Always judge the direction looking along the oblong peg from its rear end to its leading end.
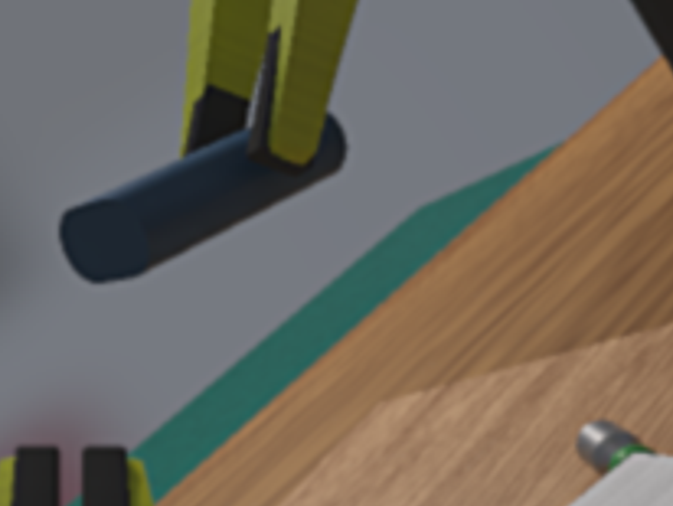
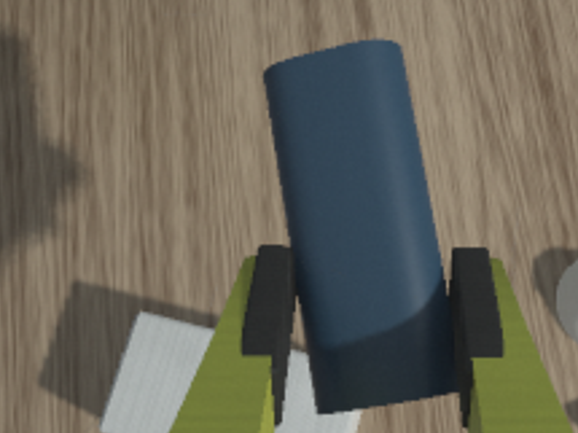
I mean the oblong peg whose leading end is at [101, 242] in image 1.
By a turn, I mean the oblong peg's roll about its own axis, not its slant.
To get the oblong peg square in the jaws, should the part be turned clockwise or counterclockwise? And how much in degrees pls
Clockwise, 14°
